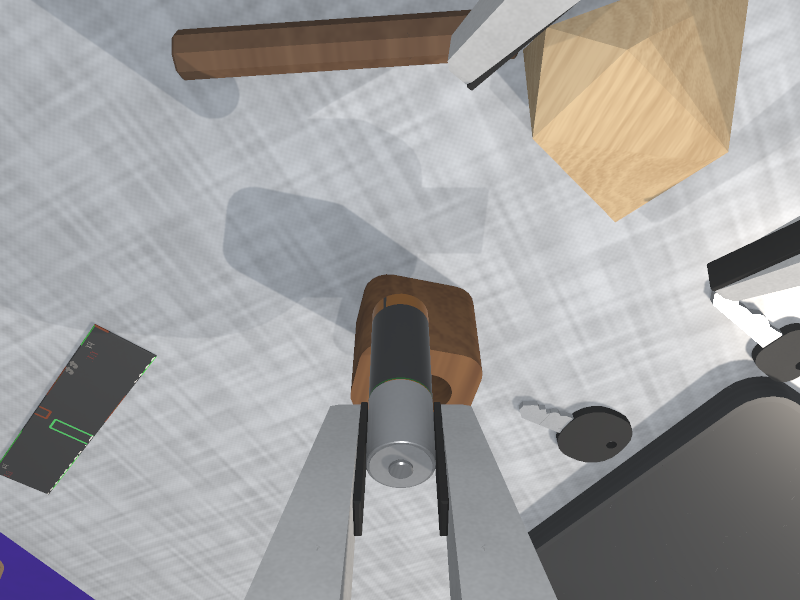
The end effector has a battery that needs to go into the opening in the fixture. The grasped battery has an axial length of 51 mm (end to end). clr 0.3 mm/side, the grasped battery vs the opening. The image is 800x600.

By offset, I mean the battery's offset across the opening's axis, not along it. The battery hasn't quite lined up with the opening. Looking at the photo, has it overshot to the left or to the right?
It has overshot to the left.
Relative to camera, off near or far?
Near
